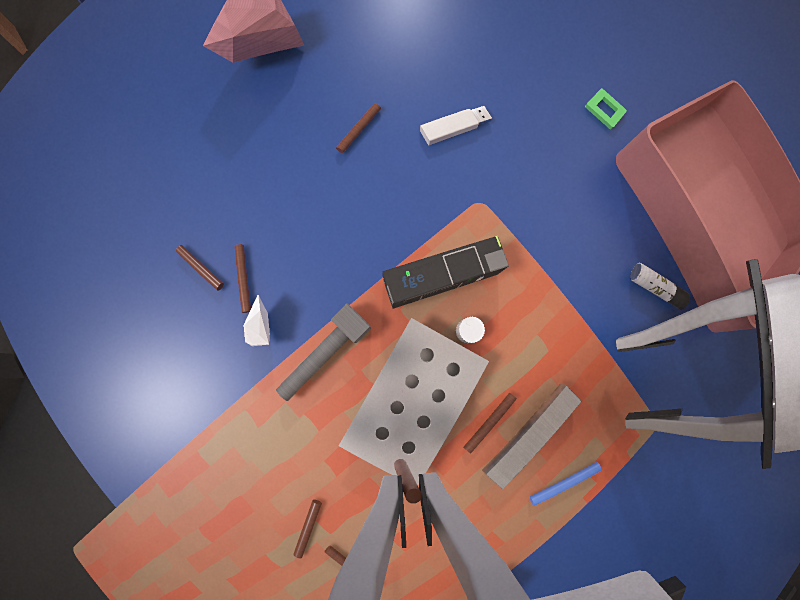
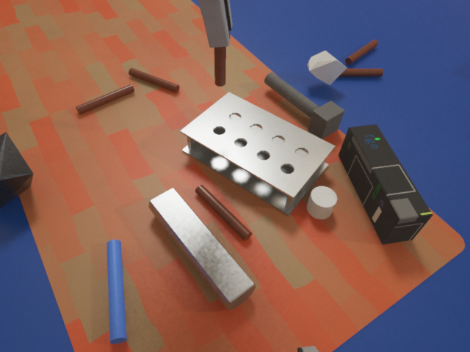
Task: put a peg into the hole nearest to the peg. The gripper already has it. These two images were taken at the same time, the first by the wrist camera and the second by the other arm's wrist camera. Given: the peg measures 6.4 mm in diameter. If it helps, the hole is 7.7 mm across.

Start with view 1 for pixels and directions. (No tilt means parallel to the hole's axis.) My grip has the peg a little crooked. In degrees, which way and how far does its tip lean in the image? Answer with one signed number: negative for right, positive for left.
5°
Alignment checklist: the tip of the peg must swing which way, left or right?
right
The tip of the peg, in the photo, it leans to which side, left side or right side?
left
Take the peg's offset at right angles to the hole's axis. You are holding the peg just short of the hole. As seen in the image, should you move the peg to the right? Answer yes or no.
Yes
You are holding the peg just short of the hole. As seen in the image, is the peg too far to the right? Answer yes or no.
No
